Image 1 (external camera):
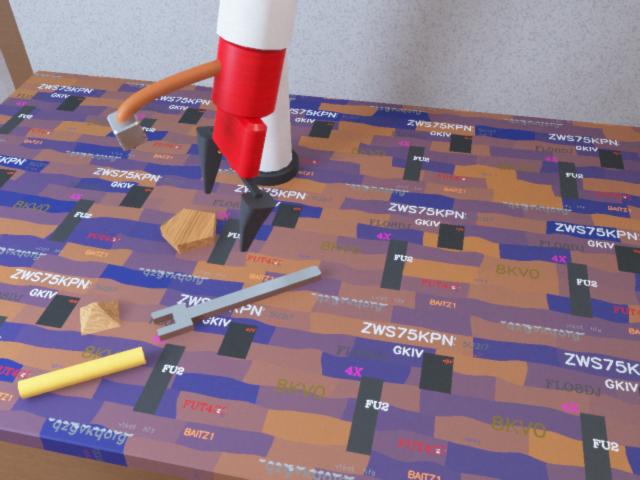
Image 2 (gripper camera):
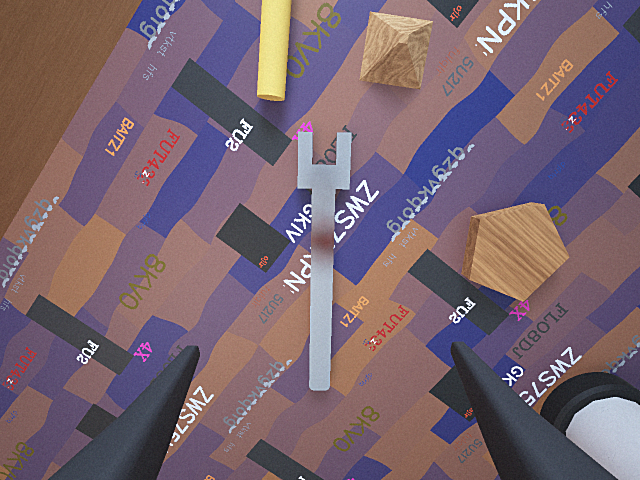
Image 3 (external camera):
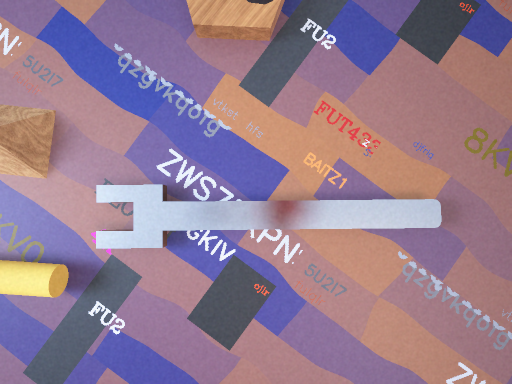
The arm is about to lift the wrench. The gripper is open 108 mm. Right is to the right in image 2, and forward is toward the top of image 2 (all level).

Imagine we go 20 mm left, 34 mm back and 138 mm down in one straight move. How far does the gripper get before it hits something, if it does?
About 139 mm
